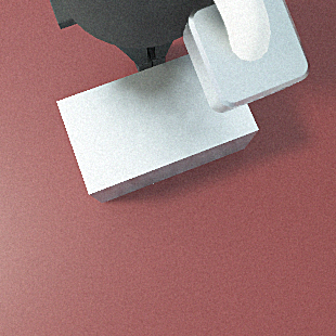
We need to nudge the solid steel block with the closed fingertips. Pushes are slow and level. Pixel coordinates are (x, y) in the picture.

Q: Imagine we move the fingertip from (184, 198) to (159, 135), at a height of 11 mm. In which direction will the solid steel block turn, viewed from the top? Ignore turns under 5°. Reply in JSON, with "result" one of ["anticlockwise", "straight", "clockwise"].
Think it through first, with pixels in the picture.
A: In the picture, it goes mostly up.
The center of mass is at (158, 127). Projected to the push's height, it's at (158, 132).
The push's line passes through the center of mass.
Pushing up, through the center of mass, slides it with almost no turn.
Answer: {"result": "straight"}
